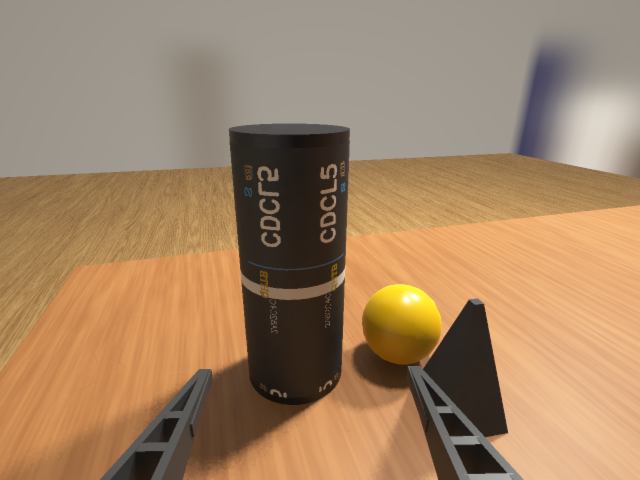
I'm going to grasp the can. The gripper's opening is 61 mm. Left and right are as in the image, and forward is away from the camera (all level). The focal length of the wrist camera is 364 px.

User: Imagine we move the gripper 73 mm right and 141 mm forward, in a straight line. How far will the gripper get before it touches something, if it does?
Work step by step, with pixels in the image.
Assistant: Path of the gripper's tip: (310, 373) to (424, 224)
Height above the table: 67 mm to 67 mm
After 60 mm, a finger hits the can at (297, 294).
Answer: About 60 mm
